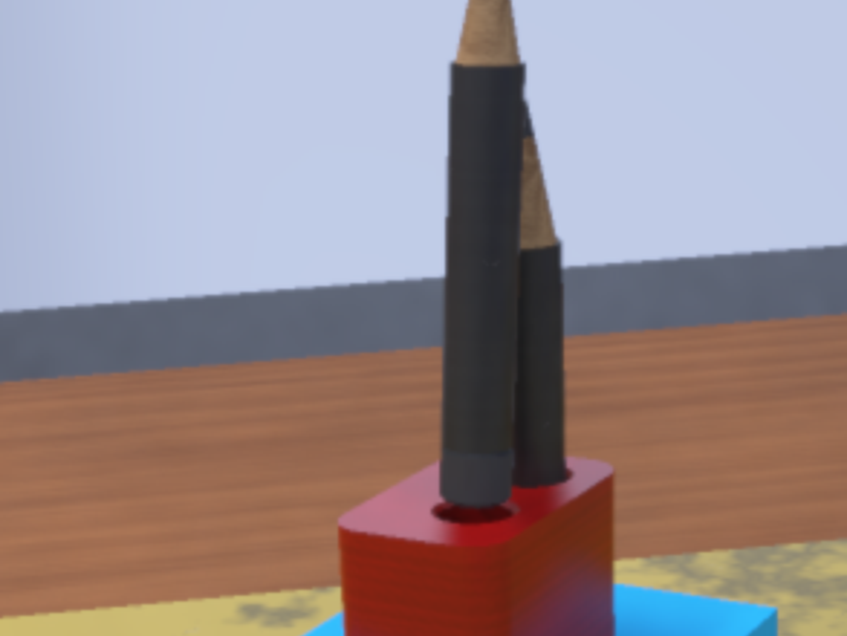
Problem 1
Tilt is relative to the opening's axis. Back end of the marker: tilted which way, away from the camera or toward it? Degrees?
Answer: Away from the camera, 2°

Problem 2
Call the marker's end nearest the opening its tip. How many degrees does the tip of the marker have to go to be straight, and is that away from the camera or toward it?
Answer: 2°, away from the camera

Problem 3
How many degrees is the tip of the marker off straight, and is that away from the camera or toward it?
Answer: 2°, toward the camera

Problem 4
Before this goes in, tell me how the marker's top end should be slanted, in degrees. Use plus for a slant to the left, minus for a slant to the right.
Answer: +3°

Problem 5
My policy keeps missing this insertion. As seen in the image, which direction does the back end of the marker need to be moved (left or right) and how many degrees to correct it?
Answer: Left, 3 degrees
